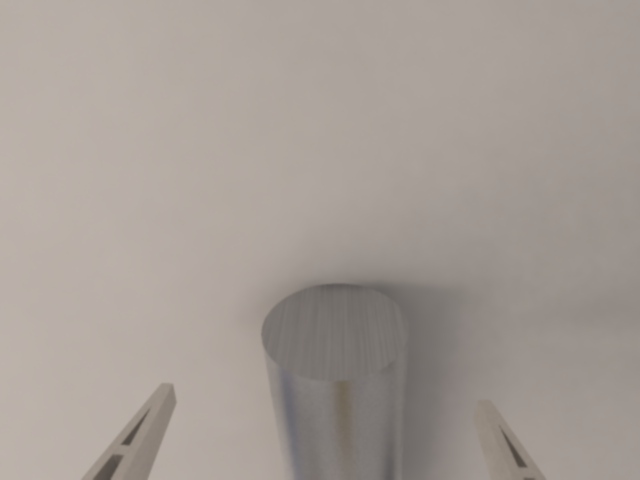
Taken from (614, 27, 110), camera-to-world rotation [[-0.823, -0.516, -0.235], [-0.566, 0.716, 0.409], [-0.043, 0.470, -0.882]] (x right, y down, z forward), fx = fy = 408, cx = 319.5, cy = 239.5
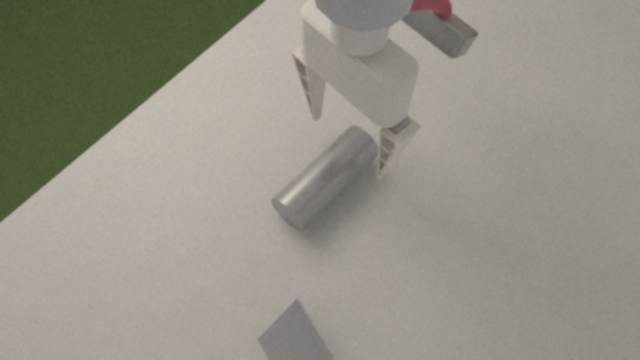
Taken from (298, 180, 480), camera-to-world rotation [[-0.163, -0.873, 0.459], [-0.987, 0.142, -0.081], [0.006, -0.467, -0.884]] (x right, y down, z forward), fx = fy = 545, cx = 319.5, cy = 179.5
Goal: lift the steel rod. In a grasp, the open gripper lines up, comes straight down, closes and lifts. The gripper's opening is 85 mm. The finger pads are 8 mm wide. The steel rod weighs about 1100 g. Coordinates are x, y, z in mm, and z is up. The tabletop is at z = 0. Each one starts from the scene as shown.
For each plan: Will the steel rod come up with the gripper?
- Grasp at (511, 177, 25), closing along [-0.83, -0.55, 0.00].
No
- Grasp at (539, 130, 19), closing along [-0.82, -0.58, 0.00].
Yes
